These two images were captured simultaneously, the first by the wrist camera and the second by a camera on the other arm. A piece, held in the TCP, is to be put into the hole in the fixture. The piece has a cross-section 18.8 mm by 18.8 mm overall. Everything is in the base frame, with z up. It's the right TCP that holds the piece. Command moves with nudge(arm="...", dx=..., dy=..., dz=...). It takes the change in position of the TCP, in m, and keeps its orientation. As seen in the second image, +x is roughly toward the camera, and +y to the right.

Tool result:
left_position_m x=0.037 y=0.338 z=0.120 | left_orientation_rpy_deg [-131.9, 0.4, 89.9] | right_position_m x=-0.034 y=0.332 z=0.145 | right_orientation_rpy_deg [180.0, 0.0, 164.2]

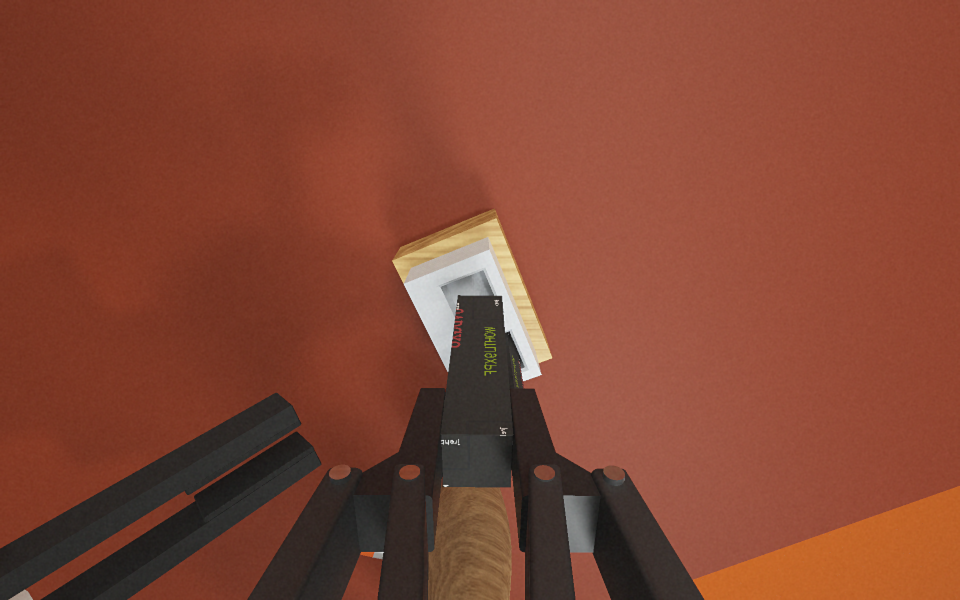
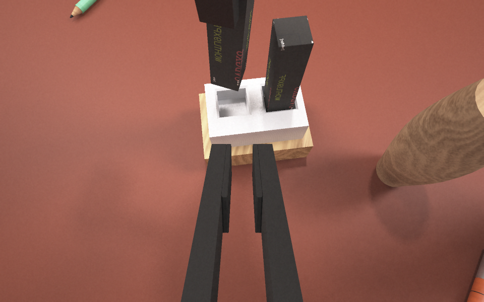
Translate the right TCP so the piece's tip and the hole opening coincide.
nudge(arm="right", dx=0.005, dy=0.002, dz=-0.026)
